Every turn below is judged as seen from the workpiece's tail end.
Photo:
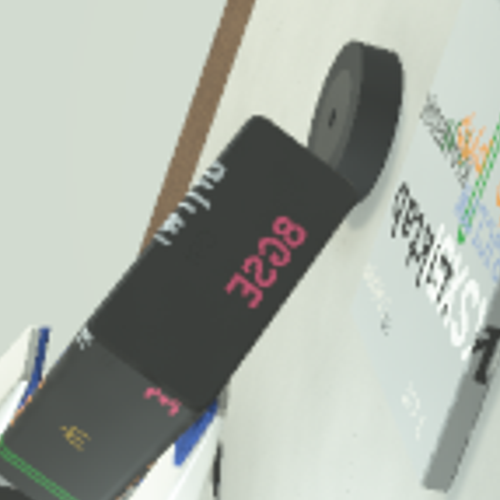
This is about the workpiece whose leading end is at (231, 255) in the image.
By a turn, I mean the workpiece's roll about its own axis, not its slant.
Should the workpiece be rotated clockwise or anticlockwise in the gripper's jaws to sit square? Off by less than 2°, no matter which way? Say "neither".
clockwise
